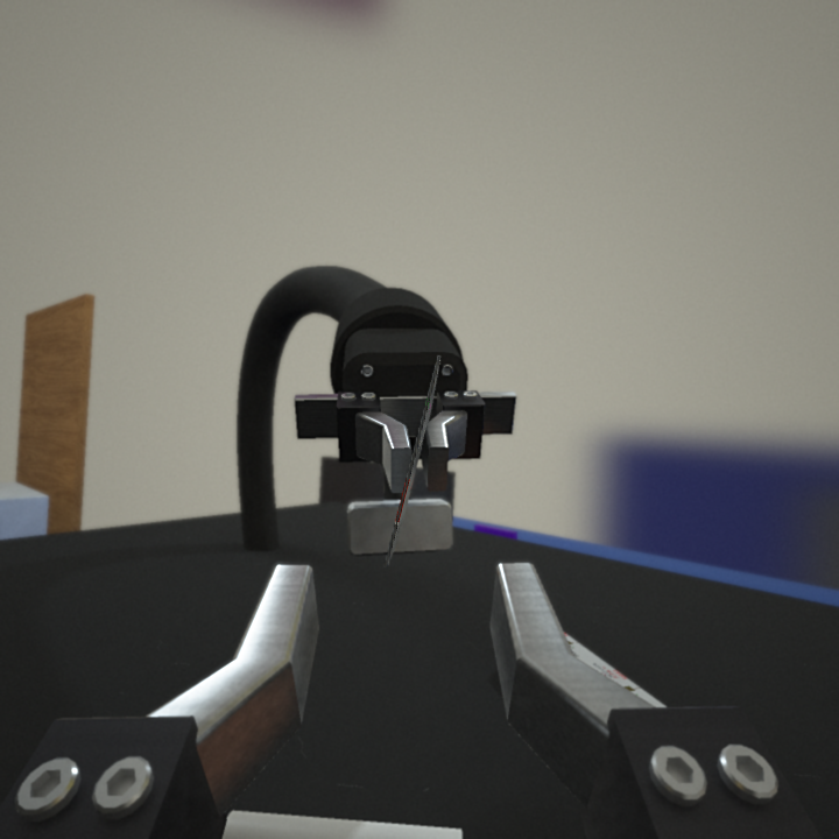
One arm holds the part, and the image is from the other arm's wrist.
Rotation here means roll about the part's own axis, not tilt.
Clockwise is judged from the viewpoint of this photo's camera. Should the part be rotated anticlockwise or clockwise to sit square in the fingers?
anticlockwise
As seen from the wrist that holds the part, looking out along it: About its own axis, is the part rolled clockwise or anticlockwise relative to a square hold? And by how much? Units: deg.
16° anticlockwise
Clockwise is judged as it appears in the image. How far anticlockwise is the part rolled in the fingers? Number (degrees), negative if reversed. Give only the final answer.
-16
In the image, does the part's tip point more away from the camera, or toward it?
toward
